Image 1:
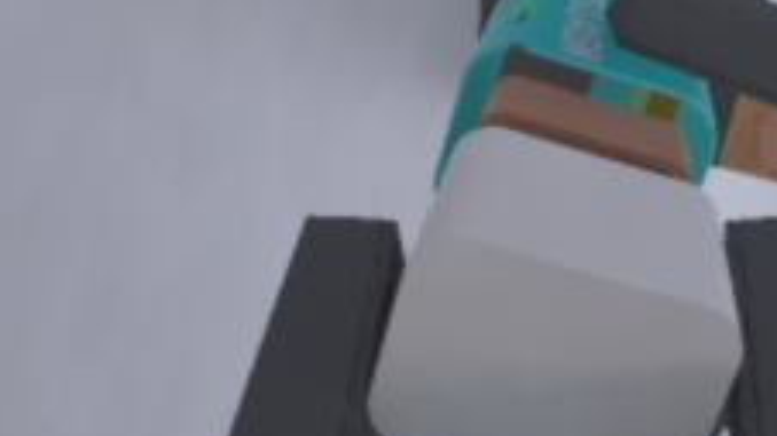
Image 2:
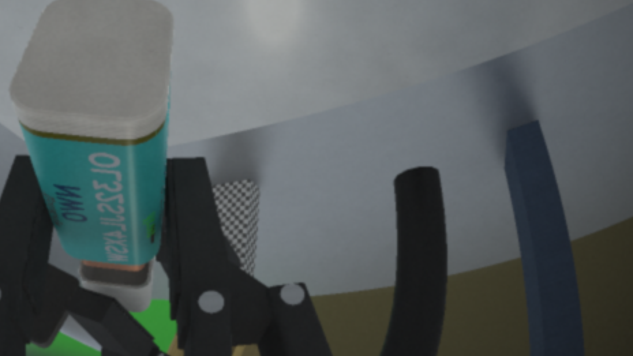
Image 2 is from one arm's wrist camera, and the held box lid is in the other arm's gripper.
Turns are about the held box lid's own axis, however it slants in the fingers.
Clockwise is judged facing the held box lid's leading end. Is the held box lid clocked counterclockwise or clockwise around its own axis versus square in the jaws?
counterclockwise
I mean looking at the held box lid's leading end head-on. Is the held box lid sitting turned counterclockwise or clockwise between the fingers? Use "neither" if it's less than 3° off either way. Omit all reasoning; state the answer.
counterclockwise
